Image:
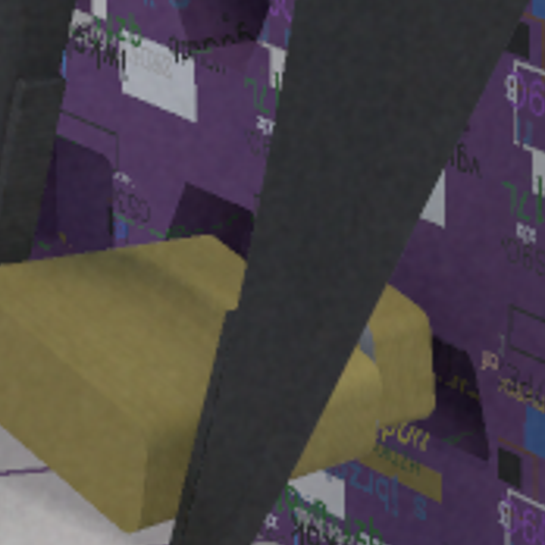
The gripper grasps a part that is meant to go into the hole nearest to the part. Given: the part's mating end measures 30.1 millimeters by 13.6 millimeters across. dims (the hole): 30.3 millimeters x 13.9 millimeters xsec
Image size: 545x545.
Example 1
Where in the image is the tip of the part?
[375, 322]
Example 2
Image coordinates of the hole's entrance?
[416, 383]
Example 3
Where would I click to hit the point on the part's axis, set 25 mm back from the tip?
[217, 359]
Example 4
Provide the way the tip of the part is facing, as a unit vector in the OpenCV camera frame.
[0.79, -0.23, 0.57]
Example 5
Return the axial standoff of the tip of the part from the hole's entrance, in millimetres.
7
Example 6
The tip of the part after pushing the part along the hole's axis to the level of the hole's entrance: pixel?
[420, 311]
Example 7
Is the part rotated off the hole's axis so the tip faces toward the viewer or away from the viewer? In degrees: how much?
0 deg
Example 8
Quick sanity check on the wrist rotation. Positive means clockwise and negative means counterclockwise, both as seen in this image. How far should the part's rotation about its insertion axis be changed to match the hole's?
-11°
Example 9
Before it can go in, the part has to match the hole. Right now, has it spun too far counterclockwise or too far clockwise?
clockwise
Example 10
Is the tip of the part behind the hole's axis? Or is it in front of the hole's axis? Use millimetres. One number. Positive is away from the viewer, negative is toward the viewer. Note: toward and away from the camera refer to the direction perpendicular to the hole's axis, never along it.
-5
